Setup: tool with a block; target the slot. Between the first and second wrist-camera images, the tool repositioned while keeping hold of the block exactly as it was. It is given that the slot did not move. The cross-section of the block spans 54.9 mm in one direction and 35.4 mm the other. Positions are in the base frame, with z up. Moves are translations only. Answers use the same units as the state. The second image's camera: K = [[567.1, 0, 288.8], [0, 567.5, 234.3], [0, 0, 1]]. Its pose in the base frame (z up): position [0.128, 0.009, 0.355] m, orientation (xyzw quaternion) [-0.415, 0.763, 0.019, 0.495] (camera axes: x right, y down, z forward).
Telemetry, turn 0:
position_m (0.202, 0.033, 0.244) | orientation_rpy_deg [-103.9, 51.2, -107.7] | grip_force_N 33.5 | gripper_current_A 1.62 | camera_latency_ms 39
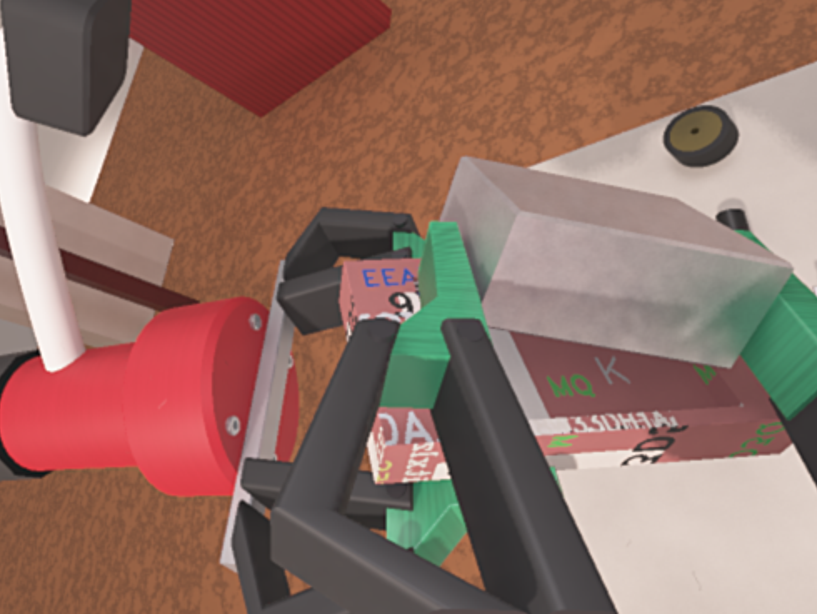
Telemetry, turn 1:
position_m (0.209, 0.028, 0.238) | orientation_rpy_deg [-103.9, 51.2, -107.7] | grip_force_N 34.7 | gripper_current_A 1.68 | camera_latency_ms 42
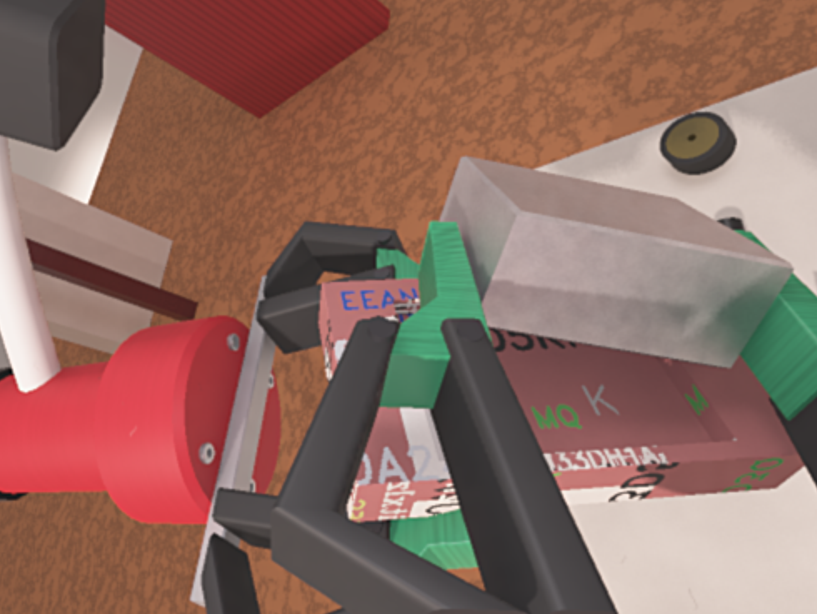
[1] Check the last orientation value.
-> [-103.9, 51.2, -107.7]
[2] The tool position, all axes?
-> (0.209, 0.028, 0.238)
